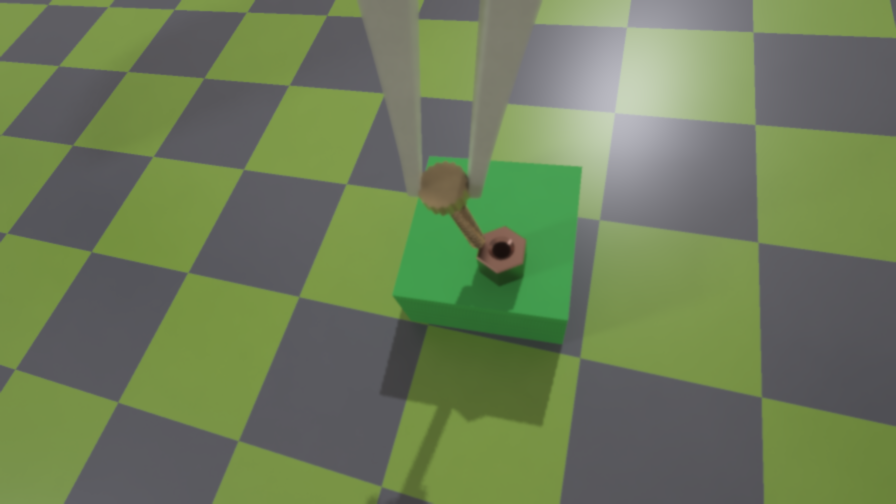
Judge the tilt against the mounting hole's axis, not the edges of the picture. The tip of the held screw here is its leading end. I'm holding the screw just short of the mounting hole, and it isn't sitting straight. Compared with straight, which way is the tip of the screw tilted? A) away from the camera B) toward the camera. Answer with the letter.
A
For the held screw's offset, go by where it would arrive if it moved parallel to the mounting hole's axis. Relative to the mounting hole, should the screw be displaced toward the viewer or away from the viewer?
Toward the viewer
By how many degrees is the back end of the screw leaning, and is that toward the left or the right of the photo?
8°, toward the left.
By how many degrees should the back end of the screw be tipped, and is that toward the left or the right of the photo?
8°, toward the right.
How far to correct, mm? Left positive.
-6.5 mm
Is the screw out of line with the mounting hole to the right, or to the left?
left
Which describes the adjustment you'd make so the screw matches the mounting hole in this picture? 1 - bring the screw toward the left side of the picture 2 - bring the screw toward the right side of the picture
2
